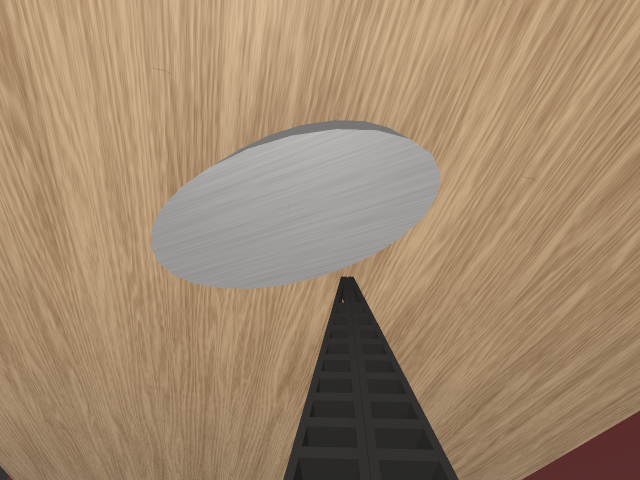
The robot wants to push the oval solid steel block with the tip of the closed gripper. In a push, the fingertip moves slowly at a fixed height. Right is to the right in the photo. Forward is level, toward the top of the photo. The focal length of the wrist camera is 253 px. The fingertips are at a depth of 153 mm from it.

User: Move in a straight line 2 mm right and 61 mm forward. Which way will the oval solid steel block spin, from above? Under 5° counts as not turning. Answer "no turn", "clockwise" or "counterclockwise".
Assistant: counterclockwise
